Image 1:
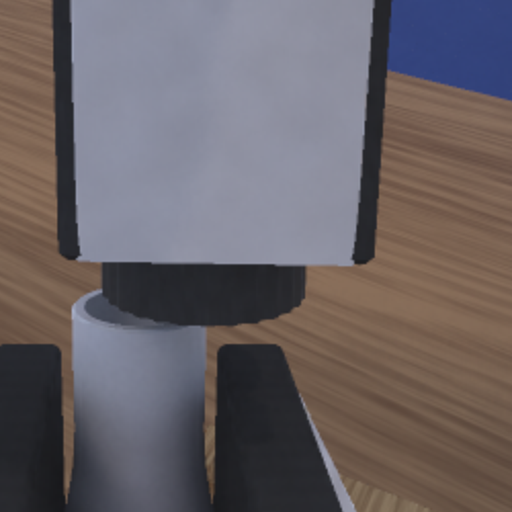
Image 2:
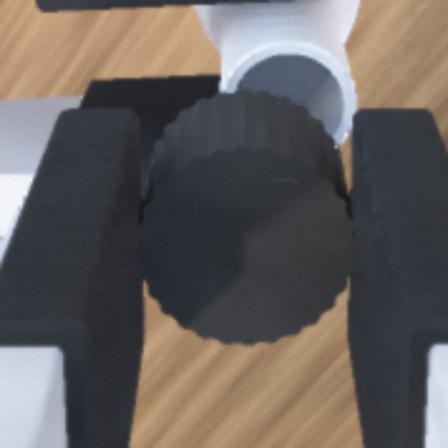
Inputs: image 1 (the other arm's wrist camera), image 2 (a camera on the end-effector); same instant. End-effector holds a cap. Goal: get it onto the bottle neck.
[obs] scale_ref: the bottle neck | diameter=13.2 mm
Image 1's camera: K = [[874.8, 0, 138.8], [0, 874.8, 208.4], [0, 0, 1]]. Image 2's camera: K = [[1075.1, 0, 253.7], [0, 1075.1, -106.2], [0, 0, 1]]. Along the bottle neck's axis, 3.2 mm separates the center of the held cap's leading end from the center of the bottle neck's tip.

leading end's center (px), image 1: (202, 289)
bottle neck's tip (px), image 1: (139, 305)
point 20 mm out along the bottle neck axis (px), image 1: (139, 101)
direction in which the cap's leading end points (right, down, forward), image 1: [0.00, 0.97, 0.24]
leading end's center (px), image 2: (245, 180)
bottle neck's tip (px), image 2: (288, 106)
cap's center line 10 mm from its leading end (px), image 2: (246, 237)
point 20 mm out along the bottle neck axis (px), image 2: (298, 214)
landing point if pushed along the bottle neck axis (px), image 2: (245, 164)
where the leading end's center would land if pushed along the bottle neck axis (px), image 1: (202, 322)

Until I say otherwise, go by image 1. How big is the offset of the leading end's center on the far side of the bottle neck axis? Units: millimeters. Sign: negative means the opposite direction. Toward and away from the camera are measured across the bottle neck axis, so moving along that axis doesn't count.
-4.2

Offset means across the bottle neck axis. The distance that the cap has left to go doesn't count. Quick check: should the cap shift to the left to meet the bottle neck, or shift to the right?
It should shift to the left.

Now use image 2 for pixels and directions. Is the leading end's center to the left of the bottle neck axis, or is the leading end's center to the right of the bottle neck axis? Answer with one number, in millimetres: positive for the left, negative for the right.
4.4

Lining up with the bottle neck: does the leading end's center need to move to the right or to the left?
right
